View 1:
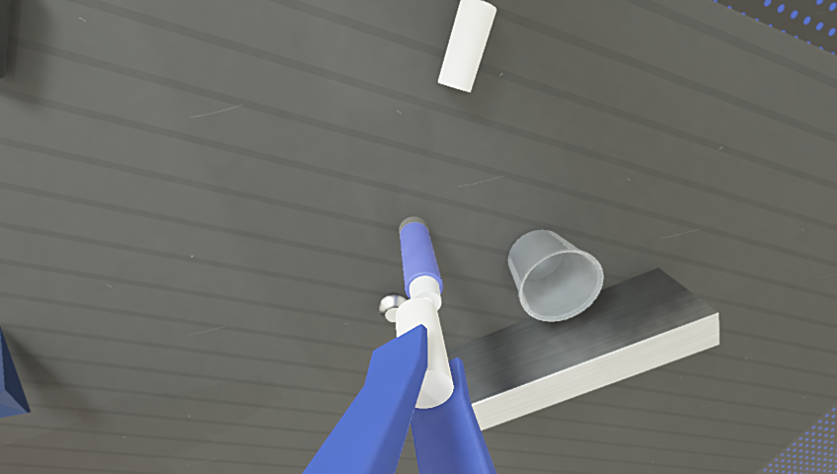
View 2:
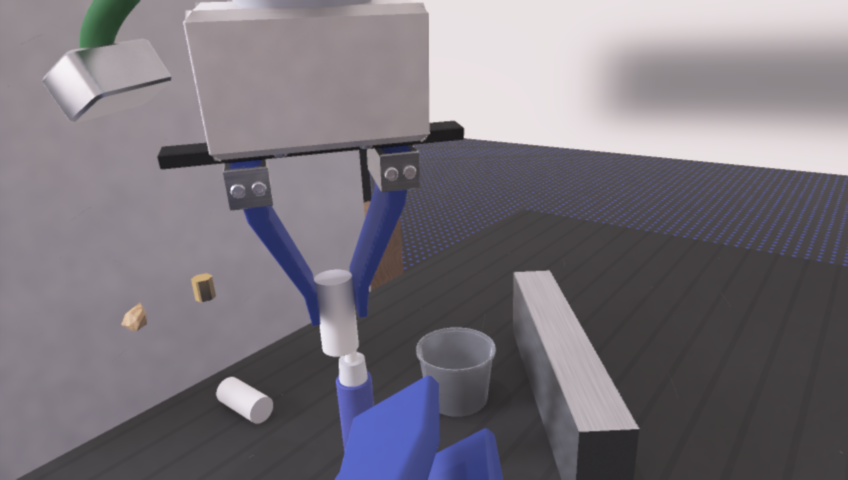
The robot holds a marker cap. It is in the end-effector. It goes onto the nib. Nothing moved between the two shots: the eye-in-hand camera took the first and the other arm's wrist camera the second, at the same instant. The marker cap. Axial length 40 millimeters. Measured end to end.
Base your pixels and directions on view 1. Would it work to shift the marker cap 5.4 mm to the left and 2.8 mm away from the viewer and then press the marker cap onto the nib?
Not yet. That move goes the wrong way. Move the marker cap 5.4 mm to the right and 2.8 mm away from the viewer. Then push it straight on.
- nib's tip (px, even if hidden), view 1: (429, 314)
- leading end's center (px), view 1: (416, 314)
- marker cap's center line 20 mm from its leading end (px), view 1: (421, 347)
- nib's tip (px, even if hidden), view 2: (350, 345)
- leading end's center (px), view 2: (340, 347)
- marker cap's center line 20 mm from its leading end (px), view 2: (337, 312)
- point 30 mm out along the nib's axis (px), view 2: (344, 294)
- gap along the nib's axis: 2.2 mm
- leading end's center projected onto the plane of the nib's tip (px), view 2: (341, 350)
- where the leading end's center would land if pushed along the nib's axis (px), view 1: (416, 311)
